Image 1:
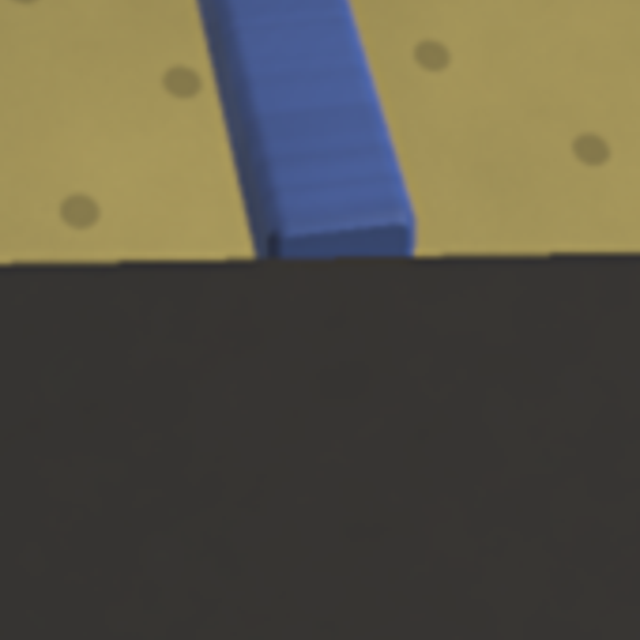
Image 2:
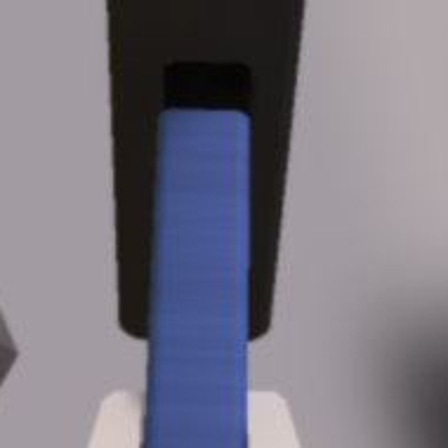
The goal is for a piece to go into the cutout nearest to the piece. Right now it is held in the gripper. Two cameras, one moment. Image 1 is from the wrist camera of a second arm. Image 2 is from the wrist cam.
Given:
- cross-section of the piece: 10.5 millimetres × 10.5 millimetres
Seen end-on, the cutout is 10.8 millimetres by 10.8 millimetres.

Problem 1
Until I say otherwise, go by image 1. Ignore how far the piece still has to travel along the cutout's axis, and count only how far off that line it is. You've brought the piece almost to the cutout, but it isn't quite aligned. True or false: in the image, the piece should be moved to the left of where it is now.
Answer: True

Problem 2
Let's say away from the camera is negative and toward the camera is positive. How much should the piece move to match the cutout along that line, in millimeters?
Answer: +1 mm

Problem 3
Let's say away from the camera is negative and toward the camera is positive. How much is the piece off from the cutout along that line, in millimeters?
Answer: -1 mm

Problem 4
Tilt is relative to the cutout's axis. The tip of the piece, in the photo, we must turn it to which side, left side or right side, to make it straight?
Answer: left

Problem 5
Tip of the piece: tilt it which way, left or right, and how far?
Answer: 8° to the left
